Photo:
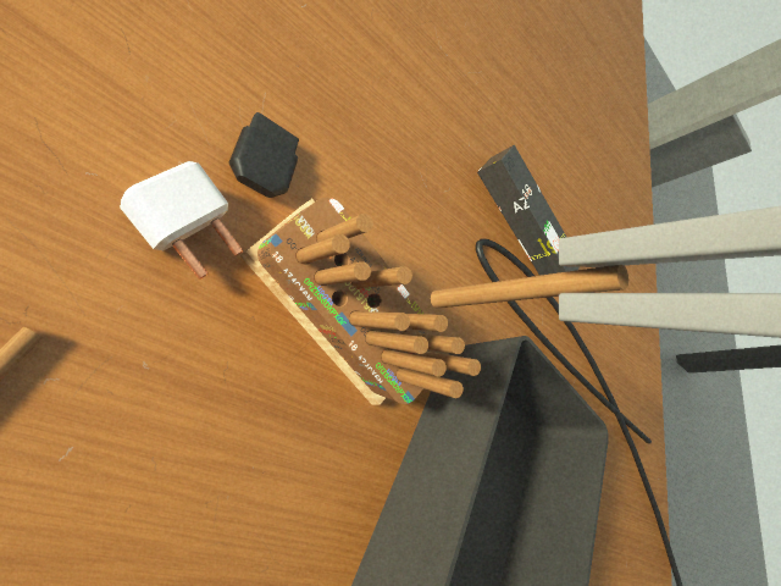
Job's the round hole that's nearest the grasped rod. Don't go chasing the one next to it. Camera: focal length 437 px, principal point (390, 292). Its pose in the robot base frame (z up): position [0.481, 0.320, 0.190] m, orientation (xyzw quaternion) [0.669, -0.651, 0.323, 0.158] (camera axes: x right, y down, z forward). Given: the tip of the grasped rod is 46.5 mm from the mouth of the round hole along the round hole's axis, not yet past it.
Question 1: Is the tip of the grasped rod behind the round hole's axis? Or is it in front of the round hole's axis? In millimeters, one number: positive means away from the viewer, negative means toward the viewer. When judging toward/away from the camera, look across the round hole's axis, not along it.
2.4
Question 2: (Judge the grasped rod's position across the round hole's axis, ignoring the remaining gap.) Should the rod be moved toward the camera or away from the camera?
toward the camera
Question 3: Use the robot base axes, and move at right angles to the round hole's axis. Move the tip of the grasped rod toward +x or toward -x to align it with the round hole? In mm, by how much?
-x, 0.2 mm
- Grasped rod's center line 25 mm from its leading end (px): (493, 292)
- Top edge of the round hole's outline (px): (374, 293)
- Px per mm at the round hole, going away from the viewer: 2.0
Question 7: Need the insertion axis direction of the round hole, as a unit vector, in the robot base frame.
[0.20, -0.20, -0.96]
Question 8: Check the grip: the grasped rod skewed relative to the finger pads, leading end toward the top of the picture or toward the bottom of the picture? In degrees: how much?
Down, 6°
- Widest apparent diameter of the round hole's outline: 15 px
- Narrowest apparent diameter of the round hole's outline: 13 px
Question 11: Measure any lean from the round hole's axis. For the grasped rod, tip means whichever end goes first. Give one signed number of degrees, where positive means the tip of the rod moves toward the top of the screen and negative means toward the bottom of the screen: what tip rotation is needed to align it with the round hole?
4
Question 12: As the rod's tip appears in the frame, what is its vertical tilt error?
Tip tilted down
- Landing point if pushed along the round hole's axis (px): (379, 300)
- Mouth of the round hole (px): (374, 300)
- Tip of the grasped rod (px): (436, 299)
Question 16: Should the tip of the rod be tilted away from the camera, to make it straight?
Yes
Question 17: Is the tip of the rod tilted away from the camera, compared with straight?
No
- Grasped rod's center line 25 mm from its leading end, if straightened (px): (482, 298)
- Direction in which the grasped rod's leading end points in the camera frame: [-0.63, 0.10, 0.77]
